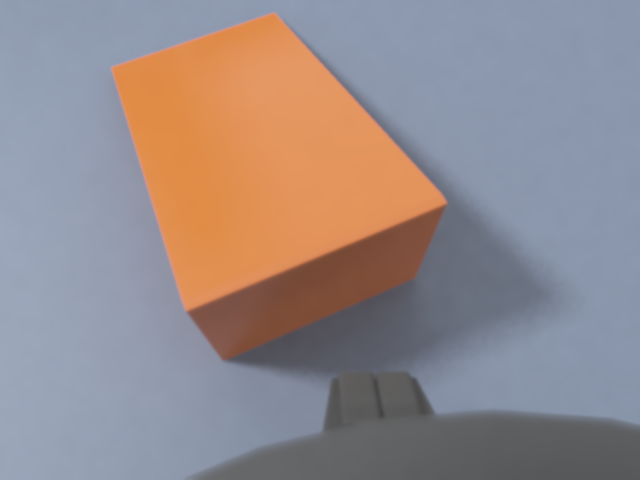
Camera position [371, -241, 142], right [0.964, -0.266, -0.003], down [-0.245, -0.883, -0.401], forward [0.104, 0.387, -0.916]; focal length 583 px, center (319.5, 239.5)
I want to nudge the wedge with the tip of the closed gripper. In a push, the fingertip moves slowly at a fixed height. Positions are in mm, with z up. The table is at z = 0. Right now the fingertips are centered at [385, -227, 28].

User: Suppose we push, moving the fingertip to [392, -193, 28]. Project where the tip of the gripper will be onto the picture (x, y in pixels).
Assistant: [354, 230]

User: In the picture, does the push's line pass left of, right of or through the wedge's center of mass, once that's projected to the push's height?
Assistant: Right of it

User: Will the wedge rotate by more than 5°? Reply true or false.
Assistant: true

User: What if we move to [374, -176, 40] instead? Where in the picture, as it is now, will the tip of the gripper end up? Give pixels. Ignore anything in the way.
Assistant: [250, 154]
